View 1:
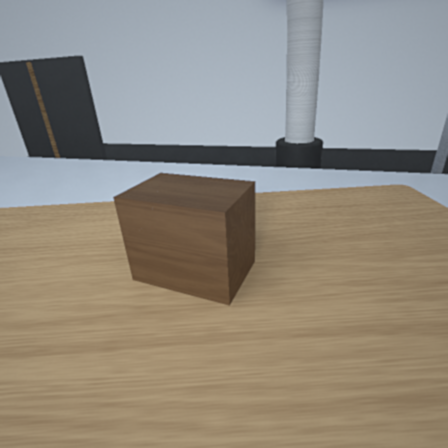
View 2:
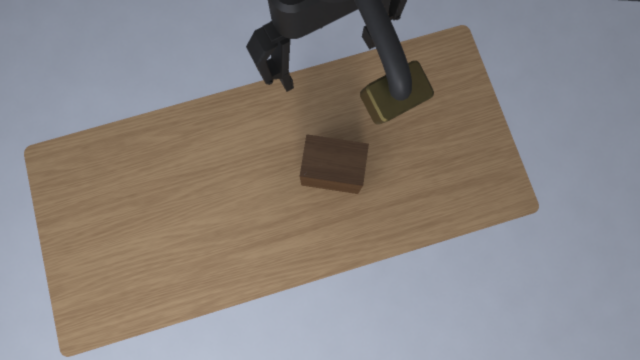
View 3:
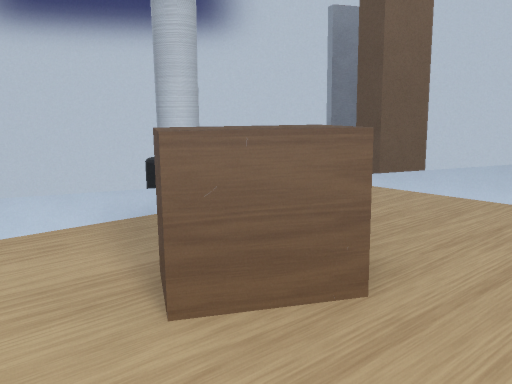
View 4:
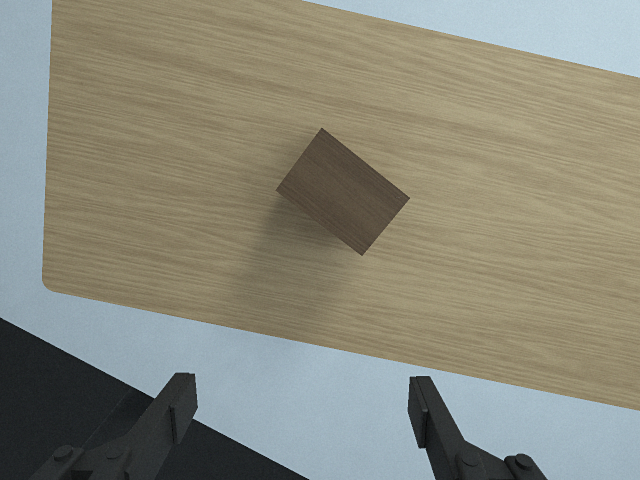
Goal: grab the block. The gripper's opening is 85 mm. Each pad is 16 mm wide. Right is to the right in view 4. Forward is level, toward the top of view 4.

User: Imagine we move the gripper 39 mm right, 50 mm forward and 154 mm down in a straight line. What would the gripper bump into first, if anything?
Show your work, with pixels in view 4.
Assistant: Path of the gripper's tip: (301, 392) to (365, 208)
Height above the table: 218 mm to 64 mm
After 160 mm, a finger hits the block at (307, 201).
Answer: The block
